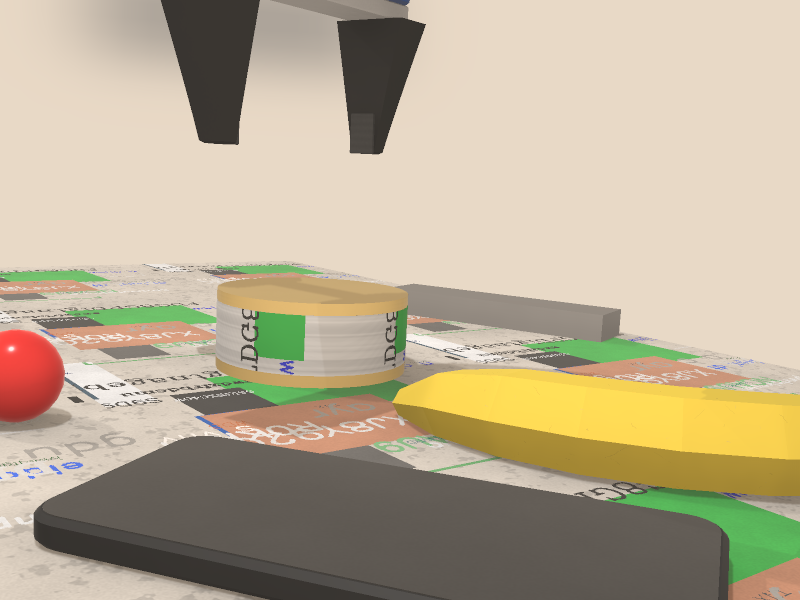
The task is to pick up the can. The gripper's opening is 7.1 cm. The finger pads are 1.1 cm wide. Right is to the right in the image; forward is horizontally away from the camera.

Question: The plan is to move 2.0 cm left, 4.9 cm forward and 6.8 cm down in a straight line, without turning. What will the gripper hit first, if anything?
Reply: The can
